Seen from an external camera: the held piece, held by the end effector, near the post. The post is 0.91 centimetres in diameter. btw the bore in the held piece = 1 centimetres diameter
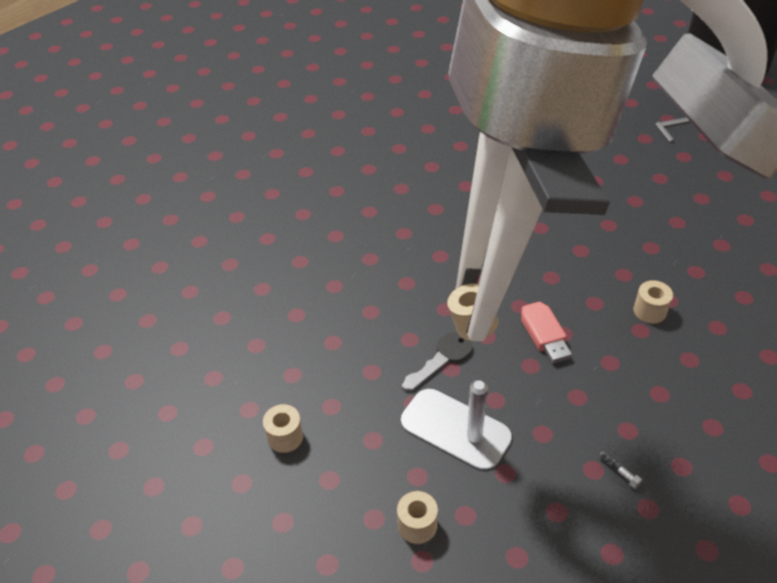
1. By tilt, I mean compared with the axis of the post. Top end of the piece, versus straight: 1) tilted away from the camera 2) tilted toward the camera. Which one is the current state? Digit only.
1
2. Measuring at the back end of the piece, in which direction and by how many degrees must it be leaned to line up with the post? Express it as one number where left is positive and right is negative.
-16°
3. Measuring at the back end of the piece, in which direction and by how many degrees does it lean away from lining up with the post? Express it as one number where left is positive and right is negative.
+16°
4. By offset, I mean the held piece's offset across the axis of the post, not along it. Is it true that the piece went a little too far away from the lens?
Yes
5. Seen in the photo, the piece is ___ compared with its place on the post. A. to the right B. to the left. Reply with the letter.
B
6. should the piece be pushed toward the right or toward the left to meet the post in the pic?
toward the right
